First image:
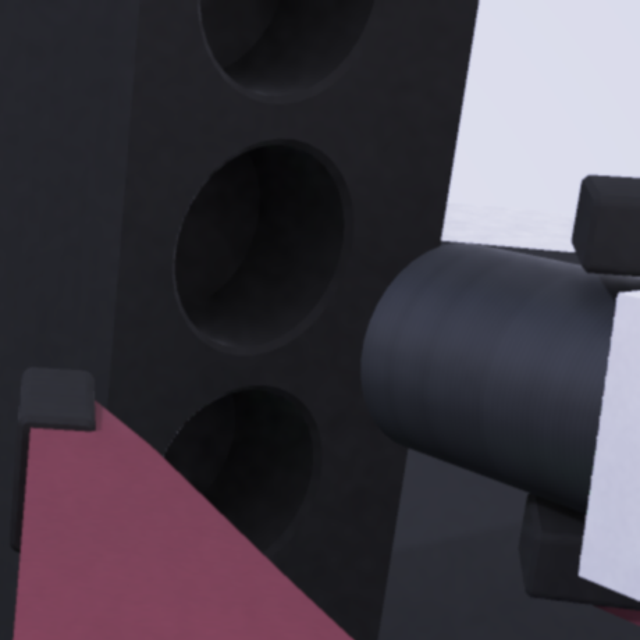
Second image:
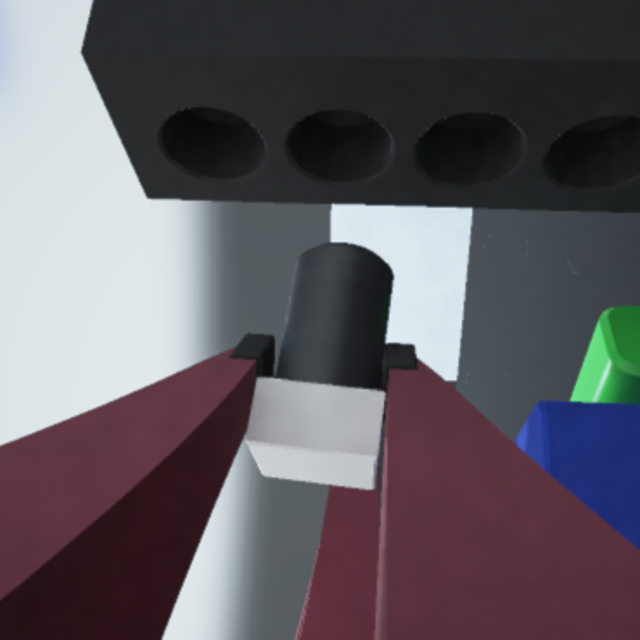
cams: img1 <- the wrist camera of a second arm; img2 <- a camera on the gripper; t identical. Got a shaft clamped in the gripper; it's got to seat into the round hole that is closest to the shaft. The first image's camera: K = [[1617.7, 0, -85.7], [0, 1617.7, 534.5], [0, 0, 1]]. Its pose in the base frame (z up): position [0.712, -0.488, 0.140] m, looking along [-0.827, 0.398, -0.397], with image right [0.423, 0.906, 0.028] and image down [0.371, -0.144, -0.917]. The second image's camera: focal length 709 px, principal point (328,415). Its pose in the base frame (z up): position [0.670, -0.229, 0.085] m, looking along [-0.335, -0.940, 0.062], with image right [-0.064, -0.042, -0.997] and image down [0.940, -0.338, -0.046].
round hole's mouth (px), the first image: (265,249)
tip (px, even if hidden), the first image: (432,344)
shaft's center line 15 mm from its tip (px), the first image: (538,374)
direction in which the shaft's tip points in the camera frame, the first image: [-0.42, -0.30, 0.86]
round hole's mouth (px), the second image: (340,150)
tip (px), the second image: (346,265)
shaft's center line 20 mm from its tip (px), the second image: (333,345)
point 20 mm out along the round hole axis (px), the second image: (334,222)
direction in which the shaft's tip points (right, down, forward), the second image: [0.14, -0.93, 0.33]
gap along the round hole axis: 30.7 mm
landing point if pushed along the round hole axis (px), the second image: (353,152)
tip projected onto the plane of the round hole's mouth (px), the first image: (258,275)
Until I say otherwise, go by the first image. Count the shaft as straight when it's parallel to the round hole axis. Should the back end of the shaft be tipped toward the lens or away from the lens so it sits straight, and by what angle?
Away from the lens, 2°
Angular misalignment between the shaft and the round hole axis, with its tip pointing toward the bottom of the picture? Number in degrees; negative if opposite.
4
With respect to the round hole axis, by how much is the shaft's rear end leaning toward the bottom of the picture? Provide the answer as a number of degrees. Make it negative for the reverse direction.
-4
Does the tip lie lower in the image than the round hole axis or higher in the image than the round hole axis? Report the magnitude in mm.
3.1 mm lower
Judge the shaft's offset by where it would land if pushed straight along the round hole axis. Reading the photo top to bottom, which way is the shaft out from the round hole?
Toward the bottom
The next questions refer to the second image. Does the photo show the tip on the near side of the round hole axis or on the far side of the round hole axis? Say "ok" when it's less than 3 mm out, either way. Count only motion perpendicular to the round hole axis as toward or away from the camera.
ok
